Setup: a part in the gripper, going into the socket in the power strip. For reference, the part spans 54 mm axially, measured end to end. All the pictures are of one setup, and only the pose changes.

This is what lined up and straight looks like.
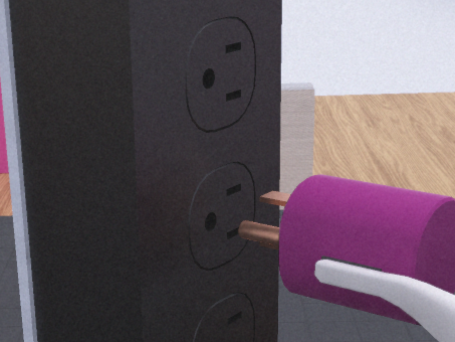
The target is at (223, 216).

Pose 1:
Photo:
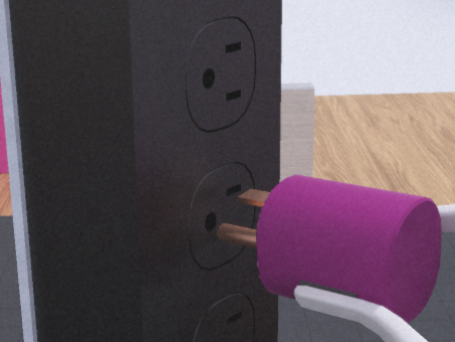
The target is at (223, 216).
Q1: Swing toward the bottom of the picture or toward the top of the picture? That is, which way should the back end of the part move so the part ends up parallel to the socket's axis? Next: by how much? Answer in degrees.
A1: 0°
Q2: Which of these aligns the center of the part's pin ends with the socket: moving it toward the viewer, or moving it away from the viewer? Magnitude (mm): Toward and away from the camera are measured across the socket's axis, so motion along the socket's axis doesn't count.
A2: Away, 3.0 mm
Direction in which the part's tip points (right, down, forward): [-0.76, -0.22, 0.61]

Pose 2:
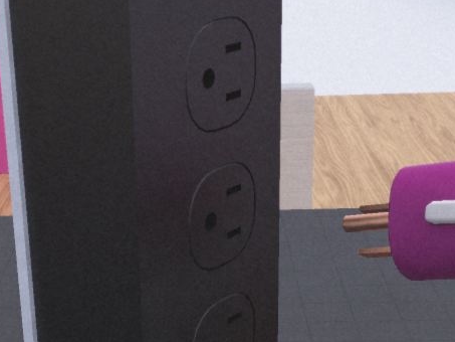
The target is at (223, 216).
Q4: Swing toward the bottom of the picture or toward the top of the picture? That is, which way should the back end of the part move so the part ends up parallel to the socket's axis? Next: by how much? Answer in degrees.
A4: Down, 15°
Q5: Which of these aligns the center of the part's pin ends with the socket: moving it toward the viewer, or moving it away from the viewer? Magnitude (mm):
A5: Toward, 31.8 mm
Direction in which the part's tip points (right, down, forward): [-0.79, 0.03, 0.61]

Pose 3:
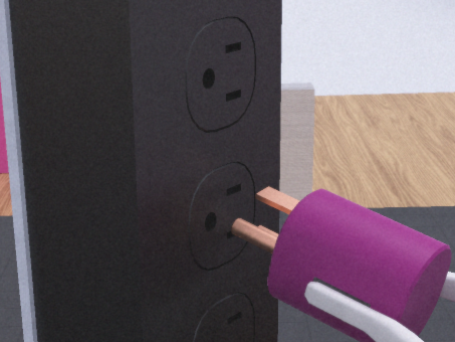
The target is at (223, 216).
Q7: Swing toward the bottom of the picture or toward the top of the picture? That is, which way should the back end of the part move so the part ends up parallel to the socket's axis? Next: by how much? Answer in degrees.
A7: Up, 13°
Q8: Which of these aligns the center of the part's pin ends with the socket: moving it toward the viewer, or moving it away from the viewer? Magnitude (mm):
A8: Toward, 2.2 mm
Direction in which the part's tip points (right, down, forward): [-0.78, -0.44, 0.45]

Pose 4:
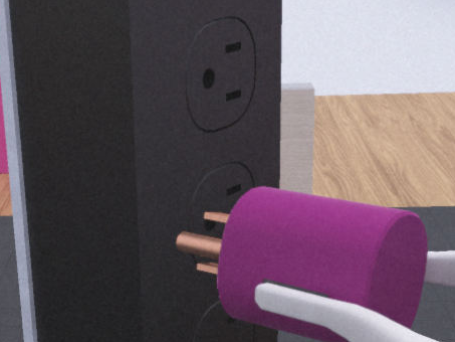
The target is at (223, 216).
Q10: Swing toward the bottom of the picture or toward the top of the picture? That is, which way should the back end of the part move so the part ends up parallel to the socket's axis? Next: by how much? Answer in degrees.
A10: Down, 1°
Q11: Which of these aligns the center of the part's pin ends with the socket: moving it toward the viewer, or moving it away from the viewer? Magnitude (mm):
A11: Away, 33.4 mm
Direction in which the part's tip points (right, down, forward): [-0.78, -0.21, 0.60]

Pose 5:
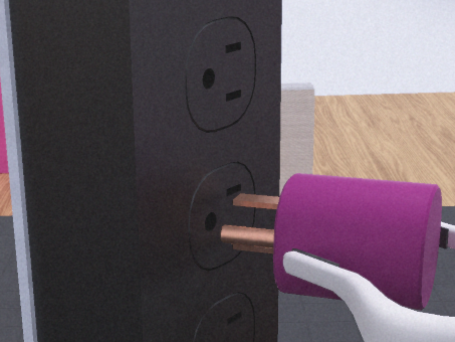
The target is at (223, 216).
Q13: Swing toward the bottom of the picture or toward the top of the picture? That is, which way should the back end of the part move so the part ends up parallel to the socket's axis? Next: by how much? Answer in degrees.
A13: Down, 6°
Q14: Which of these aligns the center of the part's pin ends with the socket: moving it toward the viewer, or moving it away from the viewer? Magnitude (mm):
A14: Away, 4.4 mm
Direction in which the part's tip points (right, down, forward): [-0.92, -0.12, 0.38]

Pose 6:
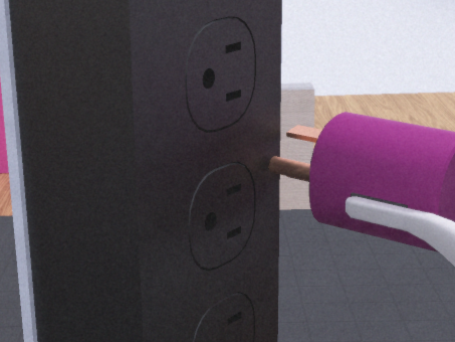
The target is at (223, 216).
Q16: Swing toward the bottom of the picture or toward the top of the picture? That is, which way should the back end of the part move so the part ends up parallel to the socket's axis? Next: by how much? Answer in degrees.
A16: Up, 2°
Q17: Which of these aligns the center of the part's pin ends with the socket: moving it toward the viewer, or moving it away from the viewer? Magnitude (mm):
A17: Toward, 22.8 mm
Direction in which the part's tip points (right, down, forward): [-0.79, -0.26, 0.55]

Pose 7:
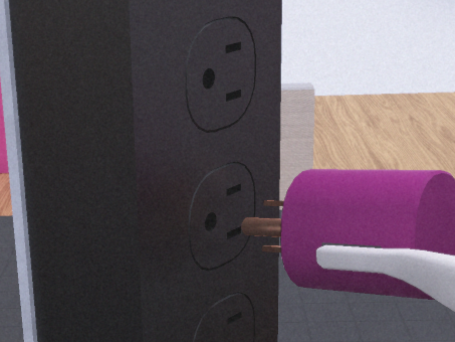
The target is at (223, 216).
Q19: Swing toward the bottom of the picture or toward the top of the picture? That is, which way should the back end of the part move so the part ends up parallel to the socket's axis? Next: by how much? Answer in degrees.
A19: Down, 8°
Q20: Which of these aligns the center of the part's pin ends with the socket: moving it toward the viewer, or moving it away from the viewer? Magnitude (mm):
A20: Toward, 4.6 mm
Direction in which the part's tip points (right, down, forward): [-0.75, -0.09, 0.65]
